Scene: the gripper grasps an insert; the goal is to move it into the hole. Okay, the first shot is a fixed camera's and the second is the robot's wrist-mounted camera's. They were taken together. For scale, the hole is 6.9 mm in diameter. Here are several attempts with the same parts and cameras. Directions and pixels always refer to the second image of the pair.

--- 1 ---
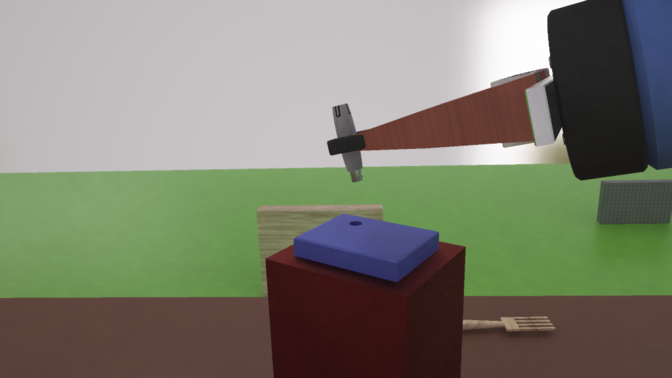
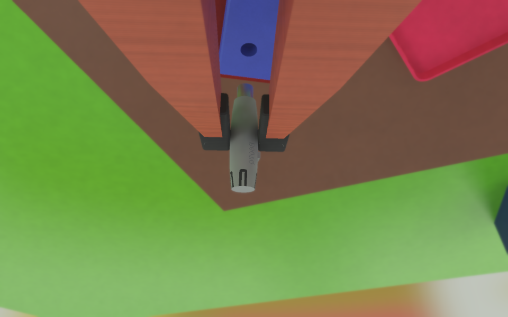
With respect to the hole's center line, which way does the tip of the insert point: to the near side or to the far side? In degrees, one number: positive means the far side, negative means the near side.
-14
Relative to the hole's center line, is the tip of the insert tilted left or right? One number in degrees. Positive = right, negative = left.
2
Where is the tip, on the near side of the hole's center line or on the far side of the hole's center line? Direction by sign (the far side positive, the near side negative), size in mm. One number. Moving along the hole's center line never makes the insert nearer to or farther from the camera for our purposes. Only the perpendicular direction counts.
-0.9
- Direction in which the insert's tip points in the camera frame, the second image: [0.01, -0.93, 0.36]
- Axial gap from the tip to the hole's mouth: 22.6 mm

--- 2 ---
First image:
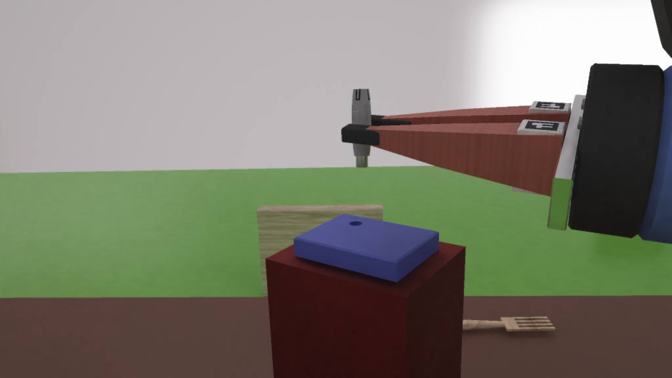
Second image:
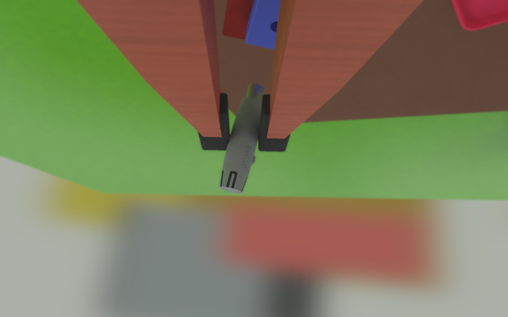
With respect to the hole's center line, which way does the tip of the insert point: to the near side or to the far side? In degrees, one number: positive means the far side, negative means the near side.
-3
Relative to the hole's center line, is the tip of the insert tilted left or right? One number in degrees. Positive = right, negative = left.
7
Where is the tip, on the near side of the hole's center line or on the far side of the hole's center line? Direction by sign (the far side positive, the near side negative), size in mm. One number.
-1.6
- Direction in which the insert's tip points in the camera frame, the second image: [0.23, -0.93, 0.27]
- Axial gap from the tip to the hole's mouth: 28.9 mm

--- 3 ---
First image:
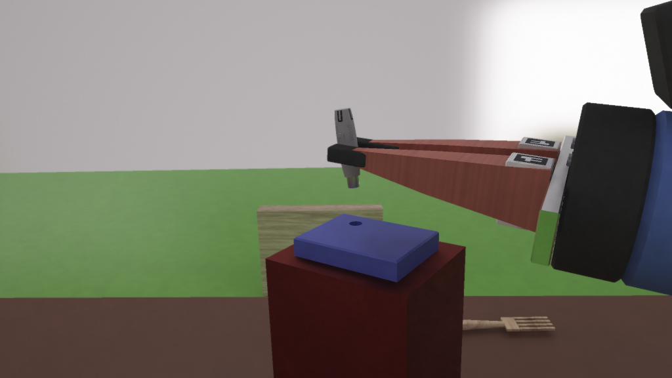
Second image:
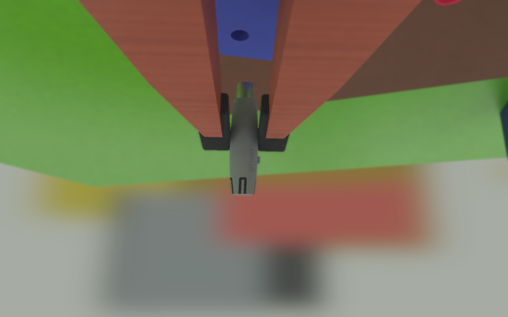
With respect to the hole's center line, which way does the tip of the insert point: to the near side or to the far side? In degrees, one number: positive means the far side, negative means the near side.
-8
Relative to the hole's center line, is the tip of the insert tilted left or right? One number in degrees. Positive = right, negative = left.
0
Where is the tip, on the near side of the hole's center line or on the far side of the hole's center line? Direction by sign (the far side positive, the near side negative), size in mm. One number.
-0.6
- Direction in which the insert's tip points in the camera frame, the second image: [0.02, -0.99, 0.13]
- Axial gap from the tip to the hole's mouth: 20.5 mm

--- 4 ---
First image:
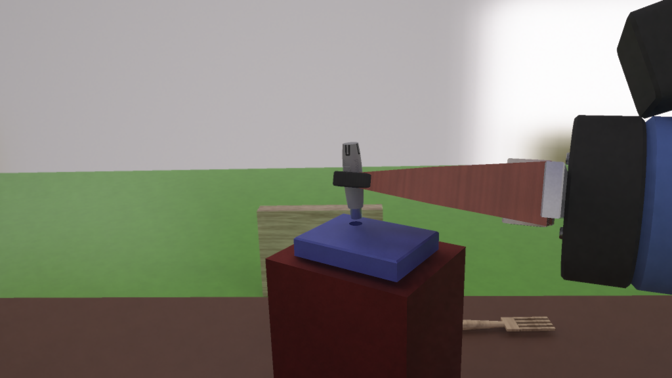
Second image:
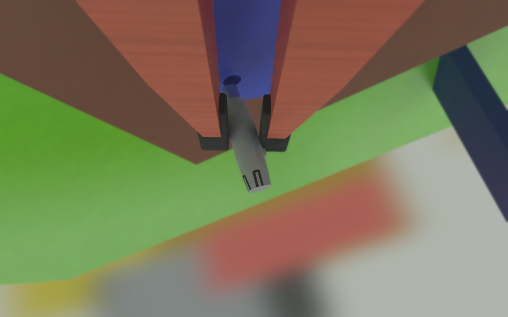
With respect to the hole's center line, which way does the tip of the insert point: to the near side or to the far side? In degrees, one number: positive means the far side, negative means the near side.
-4
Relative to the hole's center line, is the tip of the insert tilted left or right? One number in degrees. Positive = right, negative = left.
1
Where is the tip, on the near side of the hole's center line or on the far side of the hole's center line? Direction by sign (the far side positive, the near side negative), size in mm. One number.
0.0
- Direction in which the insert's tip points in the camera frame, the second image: [-0.28, -0.92, 0.28]
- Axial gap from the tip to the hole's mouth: 2.5 mm
